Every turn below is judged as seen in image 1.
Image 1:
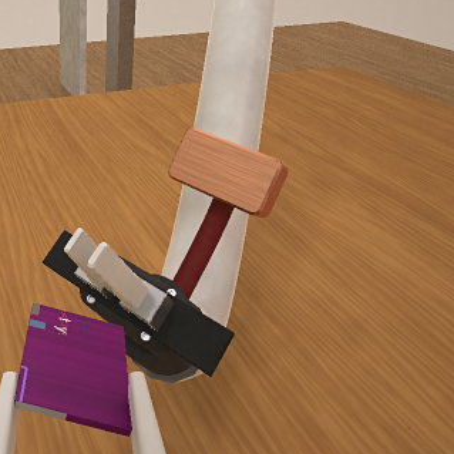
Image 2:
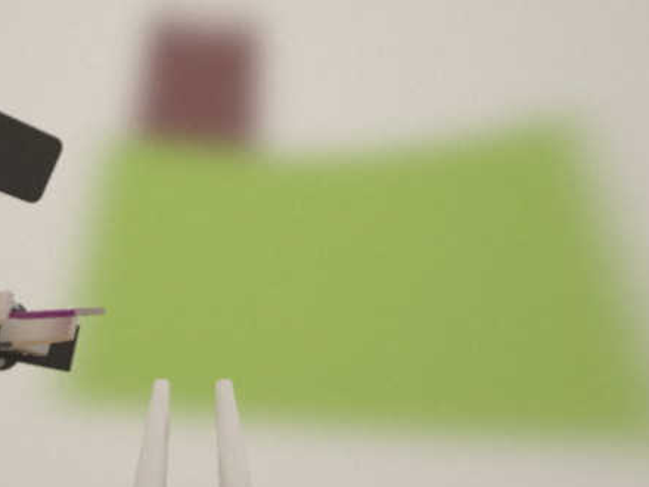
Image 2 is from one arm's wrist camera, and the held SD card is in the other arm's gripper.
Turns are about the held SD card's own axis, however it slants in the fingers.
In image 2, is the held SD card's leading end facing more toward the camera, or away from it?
Toward

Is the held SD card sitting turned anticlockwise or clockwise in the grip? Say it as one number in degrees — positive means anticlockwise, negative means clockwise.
-16

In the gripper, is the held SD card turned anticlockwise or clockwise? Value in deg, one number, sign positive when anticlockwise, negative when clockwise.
-16
